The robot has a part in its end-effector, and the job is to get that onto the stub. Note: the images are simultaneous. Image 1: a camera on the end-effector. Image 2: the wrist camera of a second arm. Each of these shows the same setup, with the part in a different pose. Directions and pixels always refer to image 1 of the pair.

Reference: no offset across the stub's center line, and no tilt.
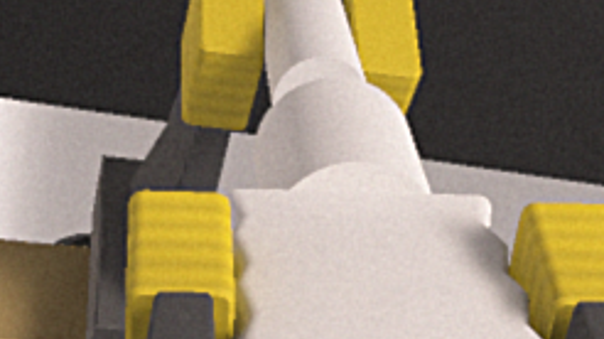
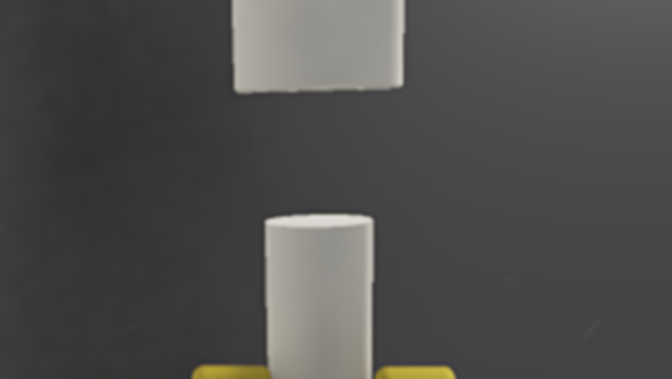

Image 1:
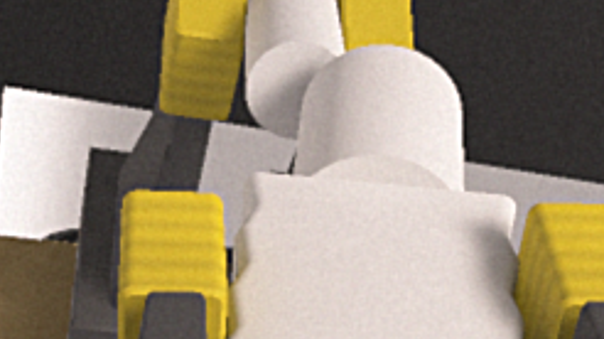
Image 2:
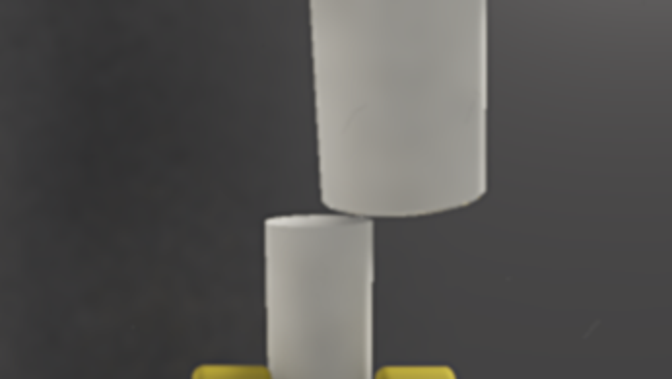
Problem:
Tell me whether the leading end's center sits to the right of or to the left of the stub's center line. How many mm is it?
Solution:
Right, 9.1 mm

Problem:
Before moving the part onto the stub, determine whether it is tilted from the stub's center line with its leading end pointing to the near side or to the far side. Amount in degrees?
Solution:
Near side, 7°
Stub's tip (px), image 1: (298, 91)
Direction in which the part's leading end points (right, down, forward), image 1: [0.09, -0.64, 0.76]
